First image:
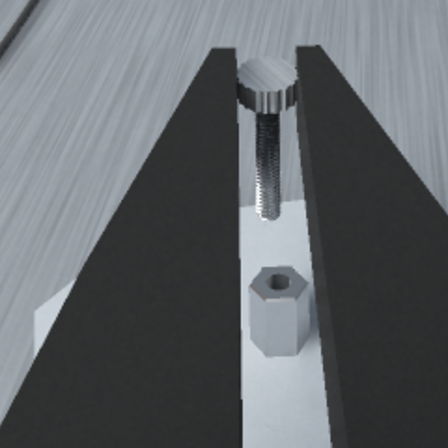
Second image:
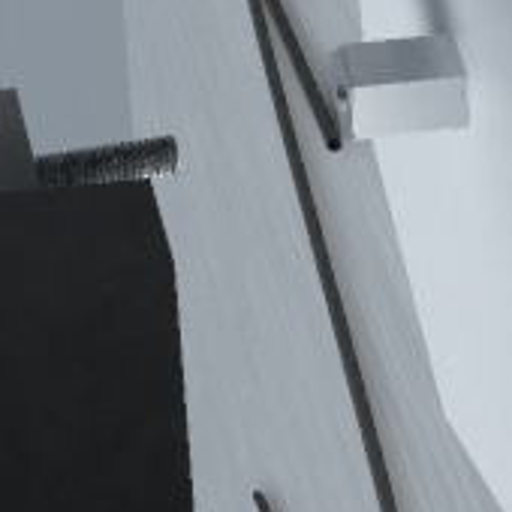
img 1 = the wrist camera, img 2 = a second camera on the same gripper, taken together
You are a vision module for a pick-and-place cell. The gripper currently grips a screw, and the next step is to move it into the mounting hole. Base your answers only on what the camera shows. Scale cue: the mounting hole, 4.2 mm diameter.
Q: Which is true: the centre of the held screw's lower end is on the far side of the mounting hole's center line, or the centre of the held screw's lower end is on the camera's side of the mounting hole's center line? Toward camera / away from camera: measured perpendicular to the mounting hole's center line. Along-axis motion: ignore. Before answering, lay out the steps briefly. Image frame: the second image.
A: The second image: tip at (176, 154), mounting hole at (341, 93)
The first image: tip at (268, 213), mounting hole at (278, 281)
Let g be the gap along the axis, d the offset away from the second image's camera, and s the offset downward in the second image
s ≈ 4.2 mm
In the second image it looks 16.2 mm out along the axis: 0.98 g + 0.19 d = 16.2
In the first image it looks -1.4 mm across the axis (right is positive): -0.49 d - 0.87 s = -1.4
Solving: g = 17.4 mm, d = -4.6 mm
Final answer: Camera's side
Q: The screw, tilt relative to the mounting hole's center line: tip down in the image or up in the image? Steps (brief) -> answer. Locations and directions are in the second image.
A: Tip at (176, 154)
10 mm back along its center line: (75, 169)
If it were straight, that would be at (73, 164)
The difference has a component of 5.0 px down in the image
At about 10.71 px/mm, that's 5.0 / 10.71 = 0.5 mm
Its rear end leans asin(0.5 / 10) = 3° that way, so its tip points up in the image
Final answer: Up
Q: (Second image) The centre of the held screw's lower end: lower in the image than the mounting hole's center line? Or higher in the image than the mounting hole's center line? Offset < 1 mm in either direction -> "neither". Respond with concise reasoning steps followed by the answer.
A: Tip at (176, 154), mounting hole at (341, 93)
Gap along the axis ≈ 17.4 mm
Pushed straight in, it lands at (357, 136)
Its miss has a component of 44.5 px down in the image
Scale that way ≈ 10.55 px/mm
Offset = 44.5 / 10.55 = 4.2 mm
Final answer: Lower
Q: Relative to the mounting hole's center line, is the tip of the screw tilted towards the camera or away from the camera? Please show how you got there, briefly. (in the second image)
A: If it were straight, the screw would be seen about 84° from end-on
It's seen about 78° from end-on
Its rear end leans 84 - 78 = 6° towards the camera, so its tip points away from the camera
Final answer: Away
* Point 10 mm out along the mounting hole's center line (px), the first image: (277, 230)
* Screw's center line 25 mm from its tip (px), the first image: (267, 82)
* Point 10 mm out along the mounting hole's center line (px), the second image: (240, 103)
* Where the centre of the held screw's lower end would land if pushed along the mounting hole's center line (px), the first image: (270, 306)
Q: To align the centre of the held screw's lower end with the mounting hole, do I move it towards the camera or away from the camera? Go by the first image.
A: Away
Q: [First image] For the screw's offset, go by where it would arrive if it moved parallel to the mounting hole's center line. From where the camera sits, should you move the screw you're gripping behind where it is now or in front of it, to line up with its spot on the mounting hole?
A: Behind
